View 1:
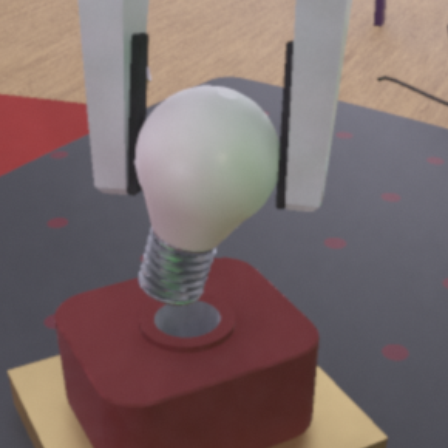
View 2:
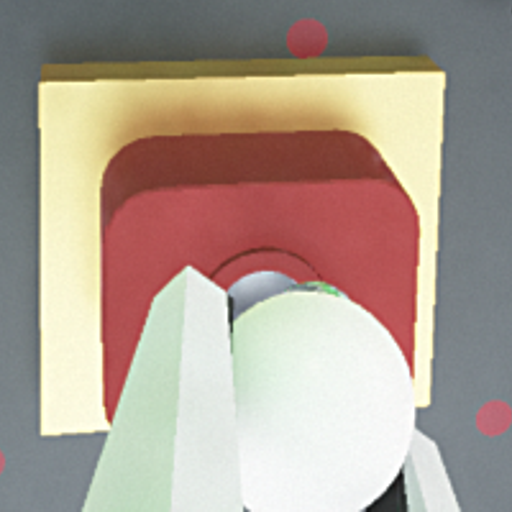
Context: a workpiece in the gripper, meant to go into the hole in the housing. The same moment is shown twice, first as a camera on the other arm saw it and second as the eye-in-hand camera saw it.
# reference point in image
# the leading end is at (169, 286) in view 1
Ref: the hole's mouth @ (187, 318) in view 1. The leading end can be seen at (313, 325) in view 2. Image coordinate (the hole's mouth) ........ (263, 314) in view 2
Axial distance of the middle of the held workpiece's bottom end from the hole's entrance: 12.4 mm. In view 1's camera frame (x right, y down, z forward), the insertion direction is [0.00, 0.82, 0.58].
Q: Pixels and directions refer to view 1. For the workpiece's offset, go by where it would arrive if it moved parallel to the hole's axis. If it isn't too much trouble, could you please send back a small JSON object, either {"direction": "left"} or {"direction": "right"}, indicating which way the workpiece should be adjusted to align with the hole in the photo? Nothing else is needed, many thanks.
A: {"direction": "right"}
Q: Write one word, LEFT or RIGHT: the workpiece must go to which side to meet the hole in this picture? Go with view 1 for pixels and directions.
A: RIGHT
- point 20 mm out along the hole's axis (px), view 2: (283, 381)
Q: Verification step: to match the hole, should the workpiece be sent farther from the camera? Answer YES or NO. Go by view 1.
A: YES
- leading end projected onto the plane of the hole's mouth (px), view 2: (298, 287)
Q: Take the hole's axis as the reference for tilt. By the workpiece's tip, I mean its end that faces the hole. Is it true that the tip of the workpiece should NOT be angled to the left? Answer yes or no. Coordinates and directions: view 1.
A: yes
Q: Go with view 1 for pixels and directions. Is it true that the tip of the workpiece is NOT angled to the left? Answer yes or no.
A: no
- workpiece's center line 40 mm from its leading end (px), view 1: (221, 112)
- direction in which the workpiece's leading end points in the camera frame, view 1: [-0.27, 0.76, 0.59]
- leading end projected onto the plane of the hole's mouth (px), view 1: (171, 335)
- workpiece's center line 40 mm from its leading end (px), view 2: (302, 437)
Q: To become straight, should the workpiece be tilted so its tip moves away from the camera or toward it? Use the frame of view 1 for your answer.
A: It should be tilted so its tip moves toward the camera.
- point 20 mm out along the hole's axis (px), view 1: (184, 238)
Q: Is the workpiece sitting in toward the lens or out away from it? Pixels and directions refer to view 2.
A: in
